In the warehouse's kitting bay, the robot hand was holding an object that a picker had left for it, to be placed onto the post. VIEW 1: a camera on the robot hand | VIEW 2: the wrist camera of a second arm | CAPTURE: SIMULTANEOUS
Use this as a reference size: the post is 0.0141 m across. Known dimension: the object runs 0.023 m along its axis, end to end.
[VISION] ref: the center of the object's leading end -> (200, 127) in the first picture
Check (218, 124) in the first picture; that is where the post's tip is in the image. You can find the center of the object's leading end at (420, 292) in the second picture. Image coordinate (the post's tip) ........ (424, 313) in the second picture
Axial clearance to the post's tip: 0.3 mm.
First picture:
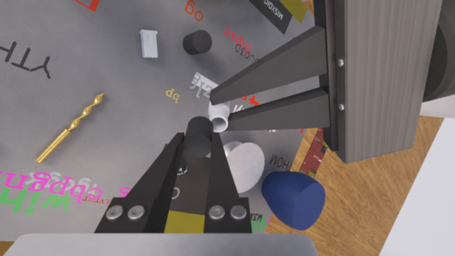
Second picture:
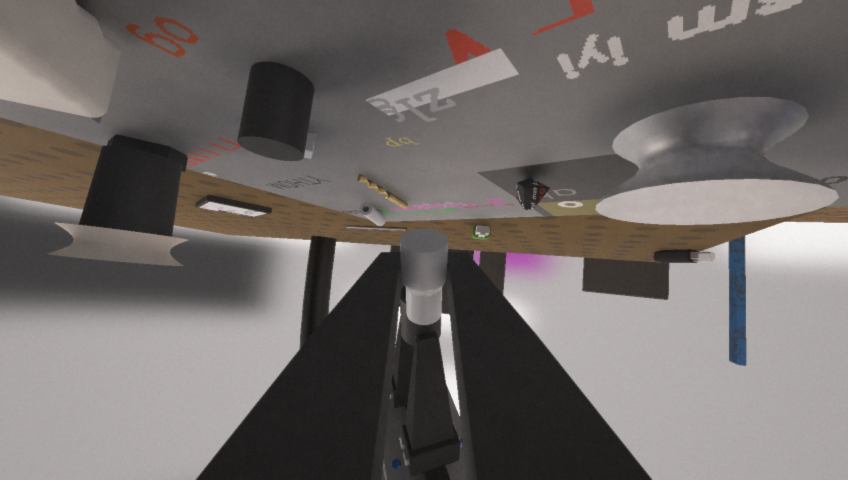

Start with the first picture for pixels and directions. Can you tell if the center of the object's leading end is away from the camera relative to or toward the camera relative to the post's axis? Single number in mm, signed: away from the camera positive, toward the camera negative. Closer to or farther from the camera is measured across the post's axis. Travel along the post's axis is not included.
4.2

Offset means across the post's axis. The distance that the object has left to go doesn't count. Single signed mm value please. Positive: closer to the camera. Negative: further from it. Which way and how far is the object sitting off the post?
-4.2
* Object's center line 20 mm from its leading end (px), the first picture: (198, 143)
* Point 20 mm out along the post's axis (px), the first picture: (217, 140)
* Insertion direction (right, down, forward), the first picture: [0.00, -0.53, 0.85]
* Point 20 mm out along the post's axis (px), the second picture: (424, 347)
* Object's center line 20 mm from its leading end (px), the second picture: (421, 326)
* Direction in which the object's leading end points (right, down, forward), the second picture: [0.00, -0.87, -0.48]
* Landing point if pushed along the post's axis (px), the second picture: (420, 292)
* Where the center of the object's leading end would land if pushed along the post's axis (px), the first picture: (200, 127)

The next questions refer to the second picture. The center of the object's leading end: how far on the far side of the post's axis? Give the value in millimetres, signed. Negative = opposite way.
13.2

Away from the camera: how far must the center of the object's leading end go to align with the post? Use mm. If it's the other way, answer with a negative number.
-13.2

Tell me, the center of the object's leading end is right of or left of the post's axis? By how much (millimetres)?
Left, 1.3 mm
